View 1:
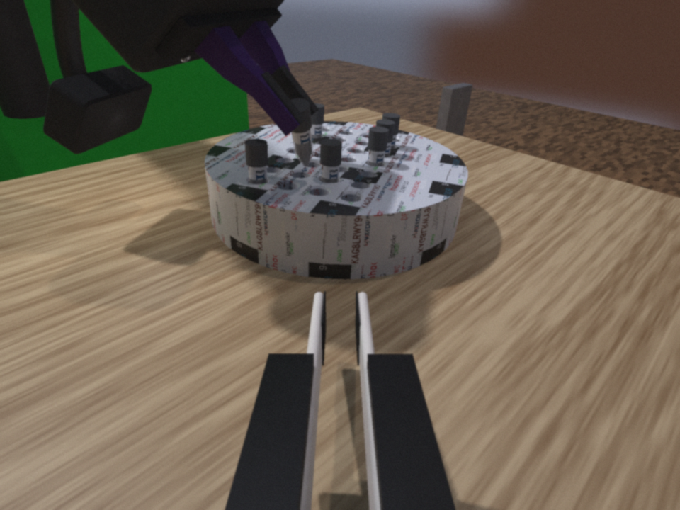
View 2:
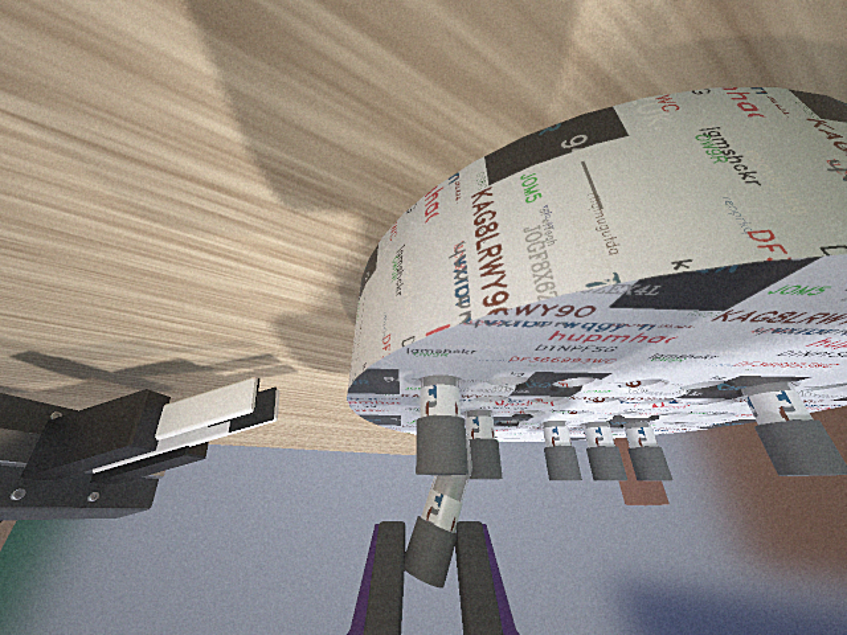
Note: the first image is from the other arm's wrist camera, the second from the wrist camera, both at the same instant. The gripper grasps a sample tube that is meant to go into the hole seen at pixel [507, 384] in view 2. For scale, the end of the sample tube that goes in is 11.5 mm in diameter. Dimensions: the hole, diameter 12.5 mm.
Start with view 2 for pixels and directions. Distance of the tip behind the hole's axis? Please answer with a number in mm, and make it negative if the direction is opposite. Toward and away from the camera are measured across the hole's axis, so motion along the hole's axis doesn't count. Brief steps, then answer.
View 2: tip at [465, 433], hole at [507, 384]
View 1: tip at [306, 165], hole at [272, 168]
Let g be the gap along the axis, d the offset away from view 2's camera, and s the offset to the right in view 2
s ≈ -15.4 mm
In view 2 it looks 16.3 mm out along the axis: 0.96 g + 0.28 d + 0.02 s = 16.3
In view 1 it looks 21.4 mm across the axis (right is positive): 0.98 d + 0.21 s = 21.4
Solving: g = 10.0 mm, d = 25.1 mm
Answer: 25.1
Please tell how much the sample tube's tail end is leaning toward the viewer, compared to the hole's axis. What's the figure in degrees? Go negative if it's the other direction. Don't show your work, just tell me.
5
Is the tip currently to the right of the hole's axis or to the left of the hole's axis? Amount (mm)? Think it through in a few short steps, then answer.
Tip at [465, 433], hole at [507, 384]
Gap along the axis ≈ 10.0 mm
Pushed straight in, it lands at [463, 405]
Its miss has a component of 45.6 px to the left
Scale that way ≈ 2.96 px/mm
Offset = 45.6 / 2.96 = 15.4 mm
Answer: left, 15.4 mm
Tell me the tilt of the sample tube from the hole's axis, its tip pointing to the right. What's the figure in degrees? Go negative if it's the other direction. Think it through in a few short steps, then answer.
Tip at [465, 433]
30 mm back along its center line: [437, 525]
If it were straight, that would be at [471, 532]
The difference has a component of 32.7 px to the left
At about 3.11 px/mm, that's 32.7 / 3.11 = 10.5 mm
Its tail end leans asin(10.5 / 30) = 20° that way, so its tip points to the right
Answer: 20
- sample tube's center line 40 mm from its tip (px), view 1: [298, 110]
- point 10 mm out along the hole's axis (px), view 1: [271, 154]
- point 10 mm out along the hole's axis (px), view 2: [512, 418]
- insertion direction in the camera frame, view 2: [0.00, -0.87, 0.49]
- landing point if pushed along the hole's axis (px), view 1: [306, 180]
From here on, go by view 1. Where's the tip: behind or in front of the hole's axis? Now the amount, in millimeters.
in front, 19.5 mm
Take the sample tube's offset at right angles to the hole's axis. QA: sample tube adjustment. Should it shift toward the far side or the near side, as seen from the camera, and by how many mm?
Far side, 19.5 mm
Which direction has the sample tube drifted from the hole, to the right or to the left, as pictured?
It has drifted to the right.
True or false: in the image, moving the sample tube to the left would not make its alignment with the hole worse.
True
